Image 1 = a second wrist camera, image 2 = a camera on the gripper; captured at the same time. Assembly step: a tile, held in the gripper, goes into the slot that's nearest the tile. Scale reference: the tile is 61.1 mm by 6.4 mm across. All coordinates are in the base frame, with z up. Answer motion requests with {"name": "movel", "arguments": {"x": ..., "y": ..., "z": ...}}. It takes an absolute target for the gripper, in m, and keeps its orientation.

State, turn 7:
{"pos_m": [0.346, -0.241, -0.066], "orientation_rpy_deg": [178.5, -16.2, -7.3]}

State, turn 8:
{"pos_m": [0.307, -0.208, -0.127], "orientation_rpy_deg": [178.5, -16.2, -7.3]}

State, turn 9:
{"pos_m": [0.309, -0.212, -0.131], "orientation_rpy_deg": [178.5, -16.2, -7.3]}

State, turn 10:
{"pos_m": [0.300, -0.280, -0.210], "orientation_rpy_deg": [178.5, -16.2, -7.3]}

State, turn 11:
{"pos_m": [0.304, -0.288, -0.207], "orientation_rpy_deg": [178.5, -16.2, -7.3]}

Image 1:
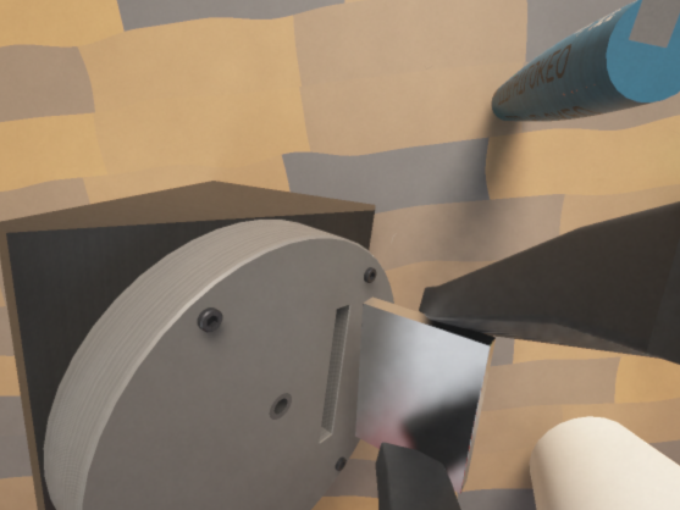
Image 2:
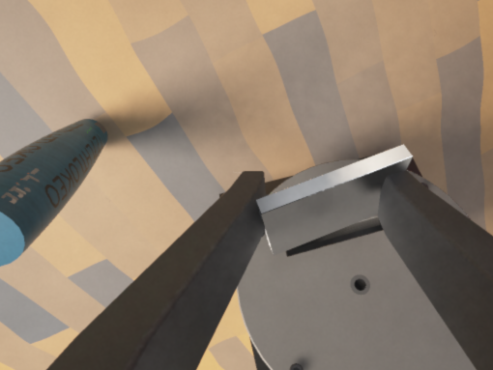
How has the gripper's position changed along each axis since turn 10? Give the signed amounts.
[0.004, -0.008, 0.003]

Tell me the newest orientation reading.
[178.5, -16.2, -7.3]
